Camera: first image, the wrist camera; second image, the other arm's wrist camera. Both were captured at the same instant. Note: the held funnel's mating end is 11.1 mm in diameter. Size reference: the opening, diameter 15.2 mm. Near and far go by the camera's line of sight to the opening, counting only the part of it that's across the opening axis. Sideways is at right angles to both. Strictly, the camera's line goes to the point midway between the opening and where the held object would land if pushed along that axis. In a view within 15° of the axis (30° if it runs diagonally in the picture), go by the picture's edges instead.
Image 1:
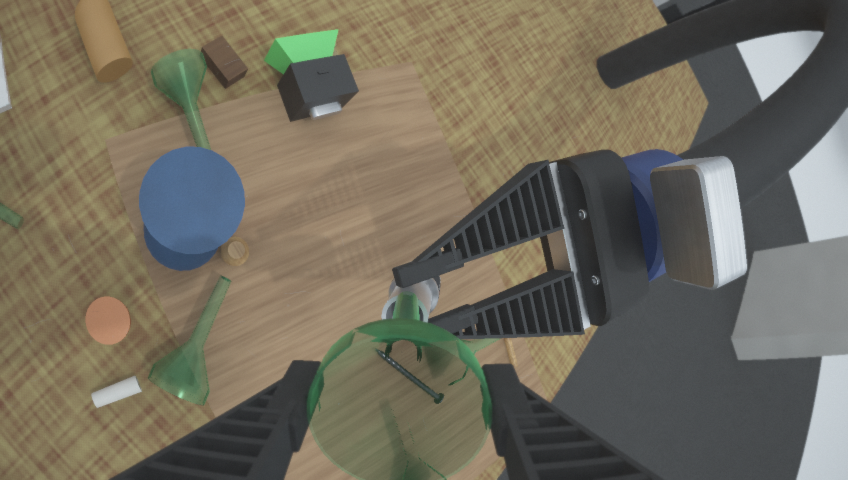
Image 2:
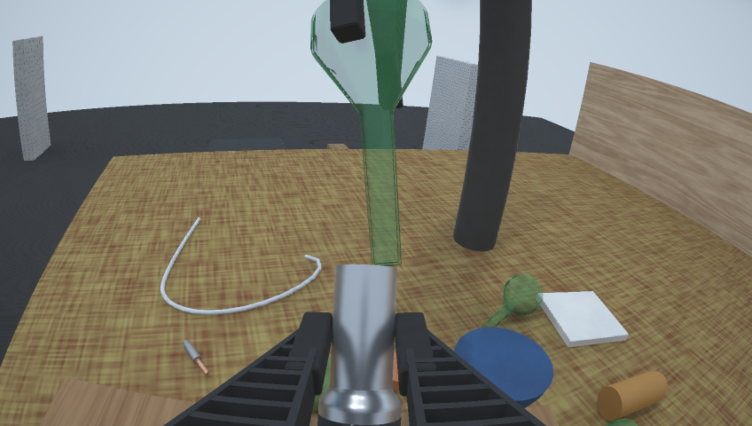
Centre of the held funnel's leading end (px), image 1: (407, 301)
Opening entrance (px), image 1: (404, 317)
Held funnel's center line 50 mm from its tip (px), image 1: (403, 355)
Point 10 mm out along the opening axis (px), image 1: (402, 324)
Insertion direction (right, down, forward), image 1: [0.06, -0.10, 0.99]
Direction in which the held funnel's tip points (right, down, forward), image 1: [-0.01, -0.19, 0.98]
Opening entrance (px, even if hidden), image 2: (366, 268)
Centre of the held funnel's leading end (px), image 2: (386, 265)
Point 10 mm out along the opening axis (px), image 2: (368, 235)
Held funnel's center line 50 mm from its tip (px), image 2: (376, 110)
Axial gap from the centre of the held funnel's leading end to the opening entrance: 0.7 mm
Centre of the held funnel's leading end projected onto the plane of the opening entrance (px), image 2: (386, 267)
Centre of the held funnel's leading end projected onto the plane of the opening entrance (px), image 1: (407, 301)
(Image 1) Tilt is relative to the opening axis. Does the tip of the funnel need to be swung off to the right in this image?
Yes.
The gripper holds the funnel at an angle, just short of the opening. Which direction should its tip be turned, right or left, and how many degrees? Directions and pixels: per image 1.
Right, 6 degrees
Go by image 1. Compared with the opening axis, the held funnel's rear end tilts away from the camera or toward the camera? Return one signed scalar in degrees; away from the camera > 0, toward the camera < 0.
3
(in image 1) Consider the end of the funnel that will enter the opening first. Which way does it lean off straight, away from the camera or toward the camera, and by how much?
Toward the camera, 3°
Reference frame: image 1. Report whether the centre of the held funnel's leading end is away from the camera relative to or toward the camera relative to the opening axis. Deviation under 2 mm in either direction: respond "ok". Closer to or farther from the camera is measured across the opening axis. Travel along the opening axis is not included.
Toward
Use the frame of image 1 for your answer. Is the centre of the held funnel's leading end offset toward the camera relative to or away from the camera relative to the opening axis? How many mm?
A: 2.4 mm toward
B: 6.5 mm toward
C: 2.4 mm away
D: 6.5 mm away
B
